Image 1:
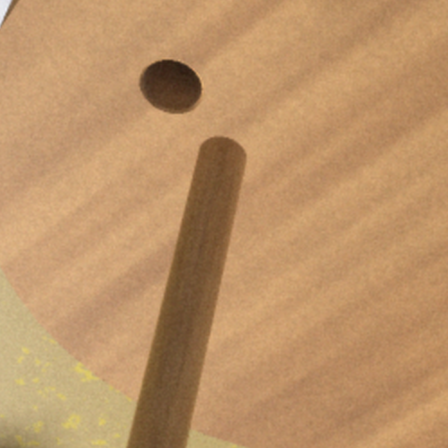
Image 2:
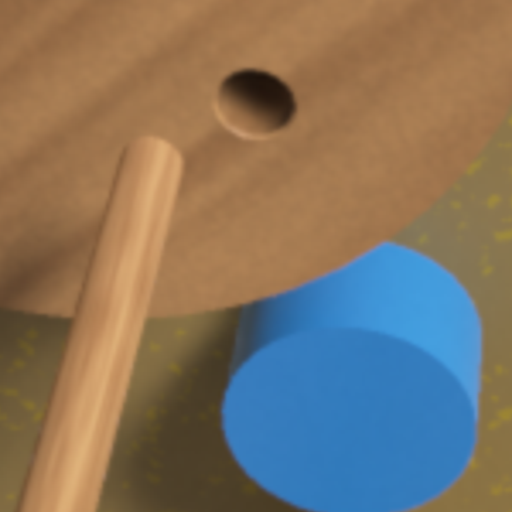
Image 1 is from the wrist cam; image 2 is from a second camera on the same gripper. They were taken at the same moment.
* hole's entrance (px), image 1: (171, 86)
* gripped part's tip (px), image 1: (222, 156)
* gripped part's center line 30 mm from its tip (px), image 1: (165, 408)
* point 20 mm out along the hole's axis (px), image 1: (130, 227)
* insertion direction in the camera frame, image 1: [0.03, -0.72, 0.69]
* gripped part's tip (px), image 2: (151, 163)
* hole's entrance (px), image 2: (254, 104)
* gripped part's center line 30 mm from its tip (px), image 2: (69, 461)
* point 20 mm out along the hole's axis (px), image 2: (218, 282)
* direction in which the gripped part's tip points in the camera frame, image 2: [0.03, -0.67, 0.74]
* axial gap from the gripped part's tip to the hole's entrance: 8.8 mm
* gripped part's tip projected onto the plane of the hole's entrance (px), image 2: (170, 90)
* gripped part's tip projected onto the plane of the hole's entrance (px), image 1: (237, 97)
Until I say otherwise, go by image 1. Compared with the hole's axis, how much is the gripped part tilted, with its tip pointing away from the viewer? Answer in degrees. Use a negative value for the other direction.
-1
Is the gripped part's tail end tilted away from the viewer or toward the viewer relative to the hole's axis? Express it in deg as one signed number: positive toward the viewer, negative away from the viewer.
-1
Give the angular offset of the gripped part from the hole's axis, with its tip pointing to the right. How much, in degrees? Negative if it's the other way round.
-1
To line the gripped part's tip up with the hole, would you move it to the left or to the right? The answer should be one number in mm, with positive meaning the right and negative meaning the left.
-5.7
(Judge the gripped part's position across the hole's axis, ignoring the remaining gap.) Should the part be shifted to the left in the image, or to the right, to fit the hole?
It should be shifted to the left.
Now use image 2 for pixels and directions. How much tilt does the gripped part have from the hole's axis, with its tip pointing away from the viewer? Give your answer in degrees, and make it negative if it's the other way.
1
